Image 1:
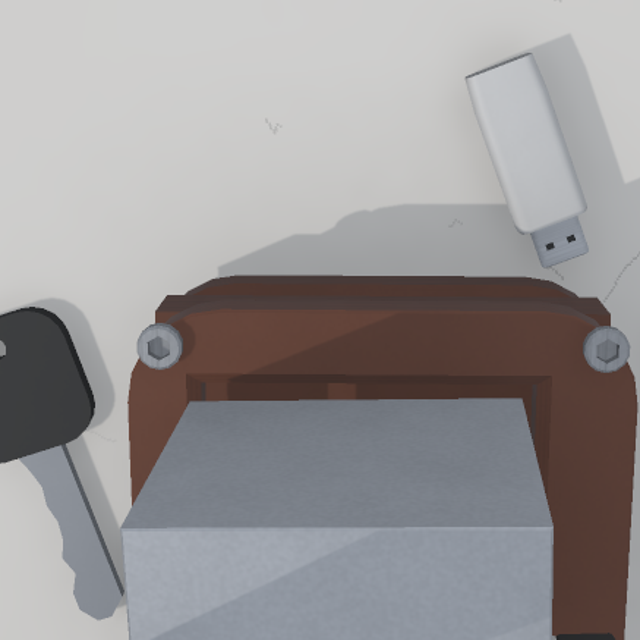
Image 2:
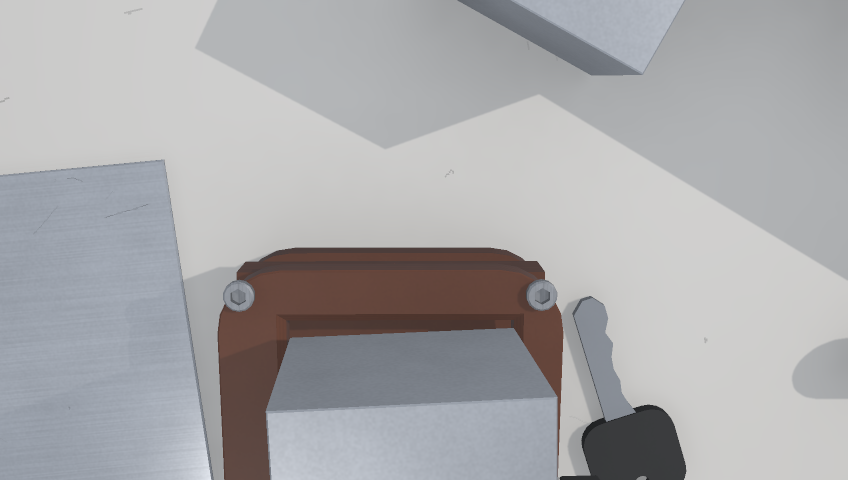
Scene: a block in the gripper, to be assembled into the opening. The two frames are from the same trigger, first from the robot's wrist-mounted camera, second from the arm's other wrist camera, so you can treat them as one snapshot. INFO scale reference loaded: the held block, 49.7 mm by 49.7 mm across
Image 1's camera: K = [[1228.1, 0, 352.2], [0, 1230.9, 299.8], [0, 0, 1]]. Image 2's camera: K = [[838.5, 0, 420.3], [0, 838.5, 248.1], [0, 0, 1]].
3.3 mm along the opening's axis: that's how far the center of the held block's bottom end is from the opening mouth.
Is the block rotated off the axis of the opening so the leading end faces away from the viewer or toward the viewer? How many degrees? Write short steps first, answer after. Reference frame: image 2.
If it were straight, the block would be seen about 24° from end-on
It's seen about 23° from end-on
Its tail end leans 24 - 23 = 1° toward the viewer, so its leading end points away from the viewer
Answer: Away, 1°
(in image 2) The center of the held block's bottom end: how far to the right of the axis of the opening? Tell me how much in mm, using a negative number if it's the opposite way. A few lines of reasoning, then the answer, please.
Leading end at [406, 438], opening at [400, 430]
Gap along the axis ≈ 3.3 mm
Pushed straight in, it lands at [406, 431]
Its miss has a component of 5.6 px to the right
Scale that way ≈ 4.32 px/mm
Offset = 5.6 / 4.32 = 1.3 mm
Answer: 1.3
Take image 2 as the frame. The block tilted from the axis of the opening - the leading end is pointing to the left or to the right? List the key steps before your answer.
Leading end at [406, 438]
20 mm back along its center line: [410, 476]
If it were straight, that would be at [406, 479]
The difference has a component of 3.8 px to the right
At about 4.89 px/mm, that's 3.8 / 4.89 = 0.8 mm
Its tail end leans asin(0.8 / 20) = 2° that way, so its leading end points to the left
Answer: Left
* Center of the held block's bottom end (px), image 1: [359, 551]
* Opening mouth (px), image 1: [367, 545]
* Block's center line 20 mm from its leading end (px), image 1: [352, 616]
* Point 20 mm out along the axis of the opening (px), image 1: [367, 604]
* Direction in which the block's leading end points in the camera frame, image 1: [0.05, -0.25, 0.97]
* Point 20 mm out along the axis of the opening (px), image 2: [400, 469]
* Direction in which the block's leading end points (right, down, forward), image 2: [-0.06, -0.17, 0.98]
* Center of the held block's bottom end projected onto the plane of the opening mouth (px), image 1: [359, 542]
